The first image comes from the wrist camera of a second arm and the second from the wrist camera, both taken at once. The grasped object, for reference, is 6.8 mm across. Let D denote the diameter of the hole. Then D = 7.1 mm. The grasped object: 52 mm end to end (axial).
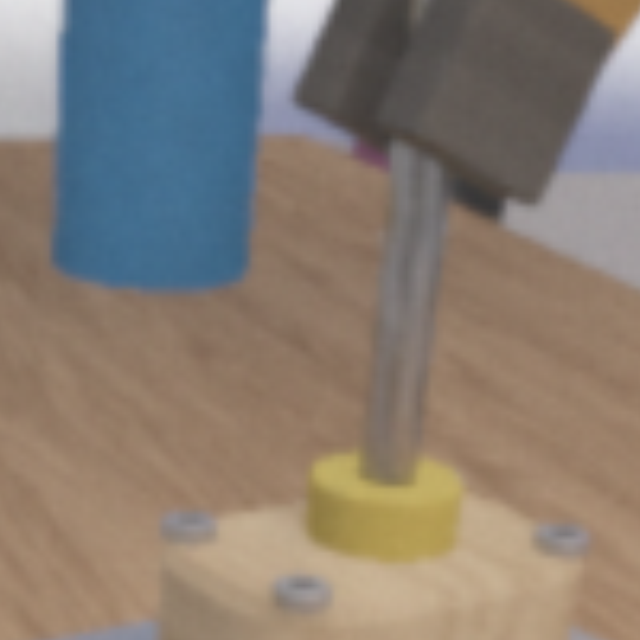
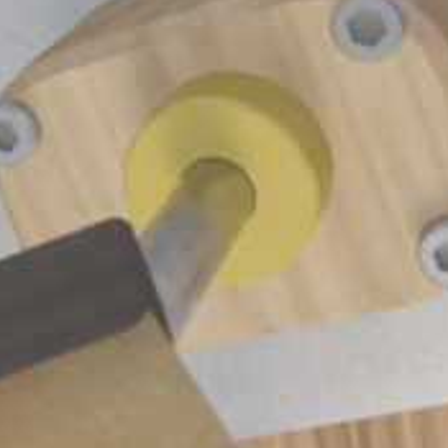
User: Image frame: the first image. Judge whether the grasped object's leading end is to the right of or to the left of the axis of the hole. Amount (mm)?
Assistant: 0 mm
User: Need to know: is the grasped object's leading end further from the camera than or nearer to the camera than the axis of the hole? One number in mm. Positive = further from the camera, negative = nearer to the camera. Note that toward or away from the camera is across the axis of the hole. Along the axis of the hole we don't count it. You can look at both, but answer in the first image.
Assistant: 0
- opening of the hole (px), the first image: (386, 475)
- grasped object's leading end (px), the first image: (387, 472)
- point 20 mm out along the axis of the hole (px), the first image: (406, 299)
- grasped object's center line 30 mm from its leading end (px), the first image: (417, 202)
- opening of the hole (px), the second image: (217, 194)
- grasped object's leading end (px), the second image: (216, 195)
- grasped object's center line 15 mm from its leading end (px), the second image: (164, 276)
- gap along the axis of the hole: 0 mm
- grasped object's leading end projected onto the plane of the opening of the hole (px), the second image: (217, 194)
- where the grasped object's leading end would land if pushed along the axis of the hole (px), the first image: (386, 475)
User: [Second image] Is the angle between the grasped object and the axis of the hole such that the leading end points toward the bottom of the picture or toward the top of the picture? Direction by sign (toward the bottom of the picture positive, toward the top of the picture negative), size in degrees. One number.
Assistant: 0.0
